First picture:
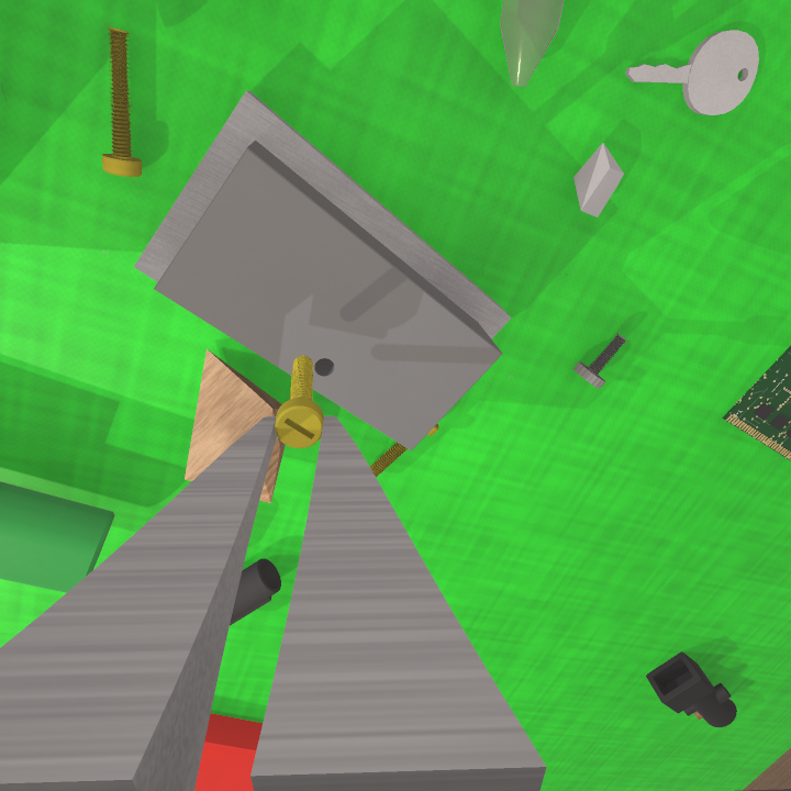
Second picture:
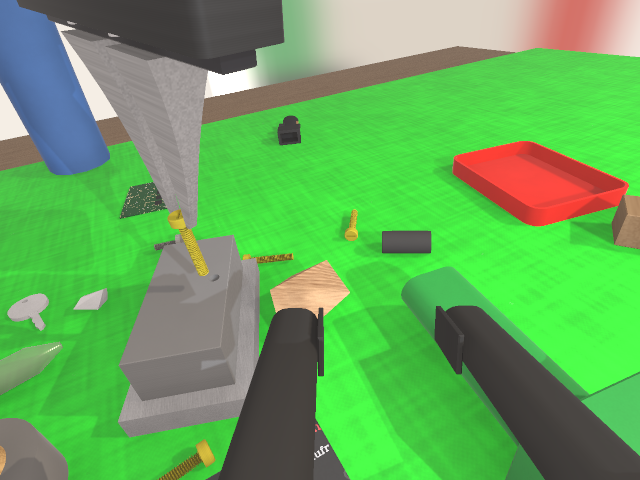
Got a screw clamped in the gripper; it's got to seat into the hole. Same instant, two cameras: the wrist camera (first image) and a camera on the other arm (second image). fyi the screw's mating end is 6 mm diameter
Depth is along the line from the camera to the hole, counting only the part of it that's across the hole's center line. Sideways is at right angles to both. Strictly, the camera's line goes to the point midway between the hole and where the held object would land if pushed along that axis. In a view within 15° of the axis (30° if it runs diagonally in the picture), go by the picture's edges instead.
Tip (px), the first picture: x=303, y=364
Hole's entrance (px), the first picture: x=324, y=367
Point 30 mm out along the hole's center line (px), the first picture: x=328, y=413
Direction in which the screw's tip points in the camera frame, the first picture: [-0.13, -0.43, 0.89]
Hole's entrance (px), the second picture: x=214, y=277
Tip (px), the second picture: x=203, y=272
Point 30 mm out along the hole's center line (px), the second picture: x=199, y=237
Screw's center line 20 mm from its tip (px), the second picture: x=191, y=245
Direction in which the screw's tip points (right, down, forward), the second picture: [0.12, 0.78, 0.61]
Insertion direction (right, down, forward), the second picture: [0.10, 0.82, 0.57]
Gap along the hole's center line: 1.21 cm
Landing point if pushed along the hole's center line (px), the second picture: x=209, y=288
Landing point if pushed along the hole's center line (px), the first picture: x=302, y=347
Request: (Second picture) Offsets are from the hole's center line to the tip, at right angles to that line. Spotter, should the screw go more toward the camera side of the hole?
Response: No
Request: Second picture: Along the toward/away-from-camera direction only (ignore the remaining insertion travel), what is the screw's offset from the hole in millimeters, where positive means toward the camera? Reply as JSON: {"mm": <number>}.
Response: {"mm": 8.7}
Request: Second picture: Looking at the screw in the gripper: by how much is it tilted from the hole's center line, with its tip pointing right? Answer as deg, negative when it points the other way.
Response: 2
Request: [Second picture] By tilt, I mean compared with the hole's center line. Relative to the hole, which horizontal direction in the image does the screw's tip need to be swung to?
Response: Left
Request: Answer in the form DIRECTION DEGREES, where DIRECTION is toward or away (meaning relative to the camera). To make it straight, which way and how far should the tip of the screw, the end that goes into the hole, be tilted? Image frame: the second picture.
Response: toward 2
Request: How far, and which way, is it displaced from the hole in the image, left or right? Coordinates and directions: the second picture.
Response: 4.4 mm left
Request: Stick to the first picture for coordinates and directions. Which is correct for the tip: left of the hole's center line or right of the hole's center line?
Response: Left
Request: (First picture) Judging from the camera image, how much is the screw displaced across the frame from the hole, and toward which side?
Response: 6.6 mm toward the left
